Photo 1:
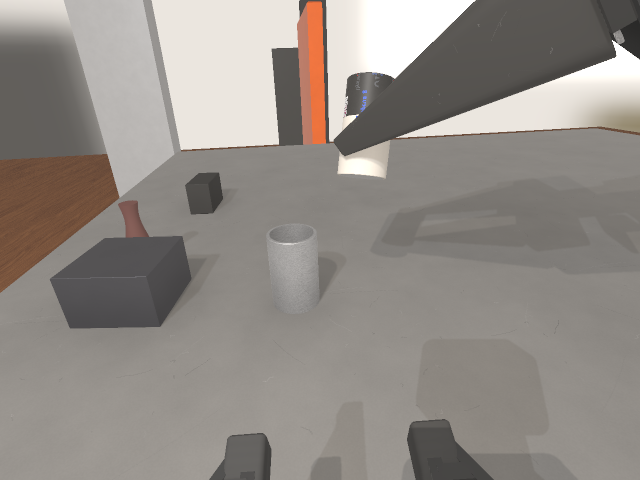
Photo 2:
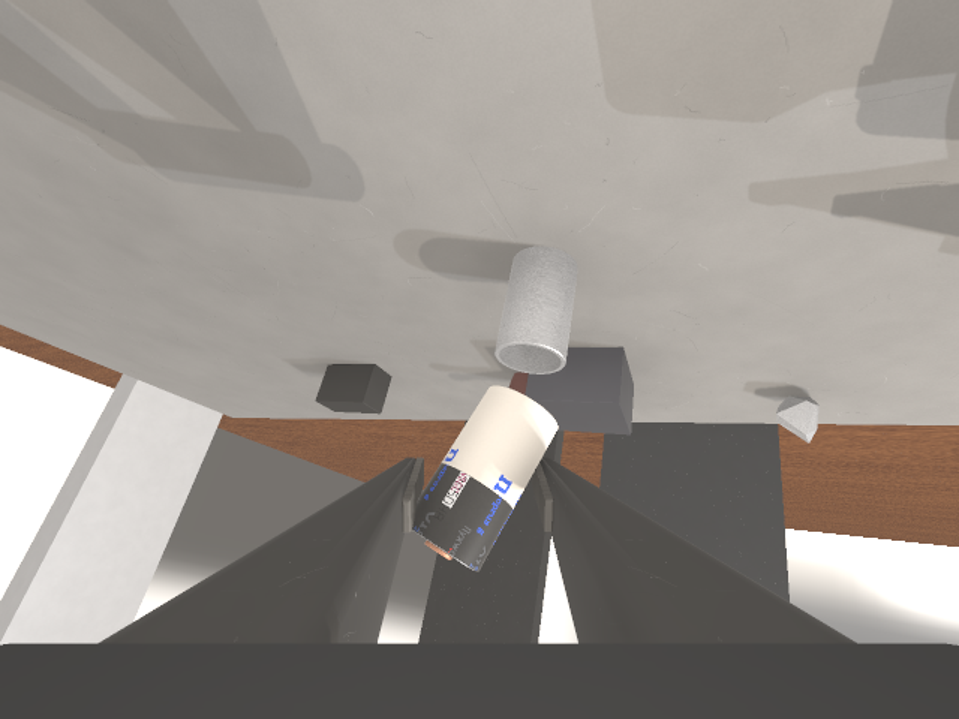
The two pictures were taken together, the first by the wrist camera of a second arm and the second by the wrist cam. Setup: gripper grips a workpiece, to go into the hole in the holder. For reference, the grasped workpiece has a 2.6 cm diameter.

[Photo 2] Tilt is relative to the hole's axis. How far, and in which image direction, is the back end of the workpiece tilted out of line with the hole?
20° to the left

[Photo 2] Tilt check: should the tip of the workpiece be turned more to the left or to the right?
left

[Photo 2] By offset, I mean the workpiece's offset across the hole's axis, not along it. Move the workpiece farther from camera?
Yes

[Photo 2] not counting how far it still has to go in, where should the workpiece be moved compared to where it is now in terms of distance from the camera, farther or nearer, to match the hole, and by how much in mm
farther, 45 mm
